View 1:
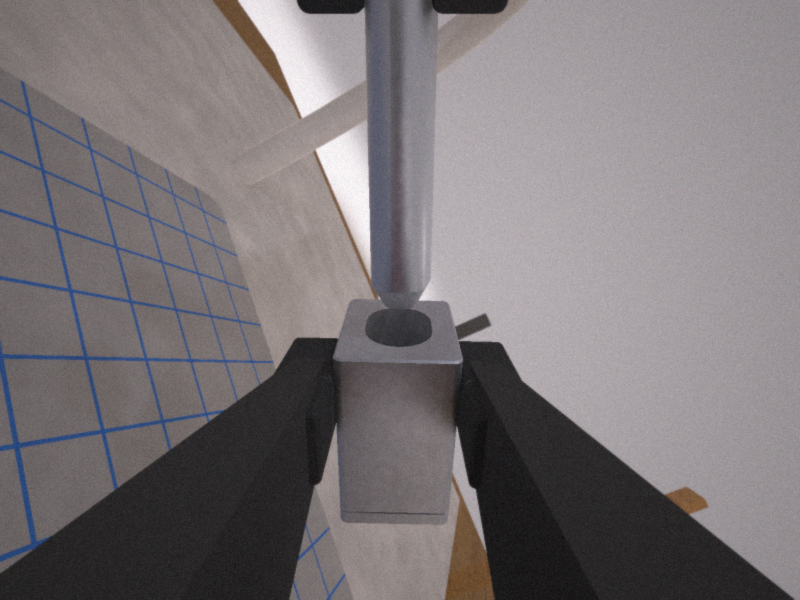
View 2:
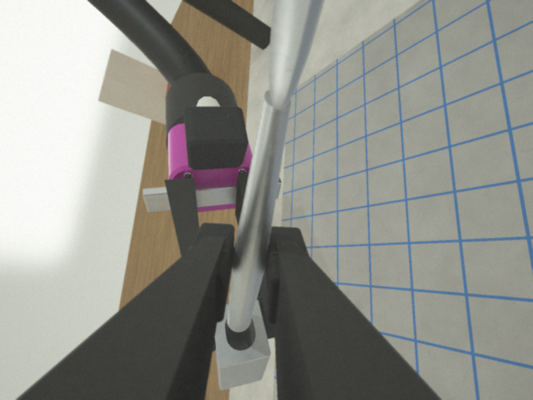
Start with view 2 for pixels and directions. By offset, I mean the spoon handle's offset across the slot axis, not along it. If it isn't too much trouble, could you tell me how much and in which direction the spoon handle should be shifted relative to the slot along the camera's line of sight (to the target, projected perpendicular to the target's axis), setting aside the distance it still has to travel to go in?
3 mm toward the camera

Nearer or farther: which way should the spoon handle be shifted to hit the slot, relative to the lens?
Nearer

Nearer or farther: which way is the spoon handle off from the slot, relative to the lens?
Farther

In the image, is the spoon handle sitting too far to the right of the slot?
No

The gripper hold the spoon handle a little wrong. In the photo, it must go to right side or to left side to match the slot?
Right side

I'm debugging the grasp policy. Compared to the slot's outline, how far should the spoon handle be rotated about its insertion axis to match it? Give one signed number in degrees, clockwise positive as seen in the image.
-14.2°

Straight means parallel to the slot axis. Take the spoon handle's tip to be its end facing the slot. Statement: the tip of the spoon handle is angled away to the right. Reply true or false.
false

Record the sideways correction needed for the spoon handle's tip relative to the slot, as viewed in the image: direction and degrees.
Right, 2.0°

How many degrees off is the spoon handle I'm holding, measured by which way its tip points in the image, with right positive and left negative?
-2.0°

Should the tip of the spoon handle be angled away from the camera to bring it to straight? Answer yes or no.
no

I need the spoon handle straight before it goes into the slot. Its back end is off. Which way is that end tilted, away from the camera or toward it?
Toward the camera.

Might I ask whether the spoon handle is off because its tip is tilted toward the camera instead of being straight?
No
